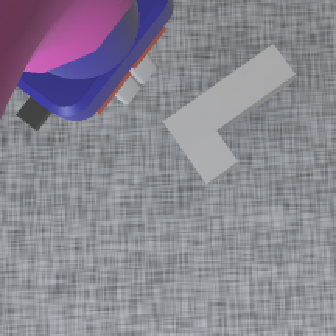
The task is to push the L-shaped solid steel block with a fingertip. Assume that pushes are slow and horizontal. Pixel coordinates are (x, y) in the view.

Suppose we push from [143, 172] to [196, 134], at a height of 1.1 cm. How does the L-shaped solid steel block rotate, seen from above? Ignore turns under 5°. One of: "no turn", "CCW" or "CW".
no turn
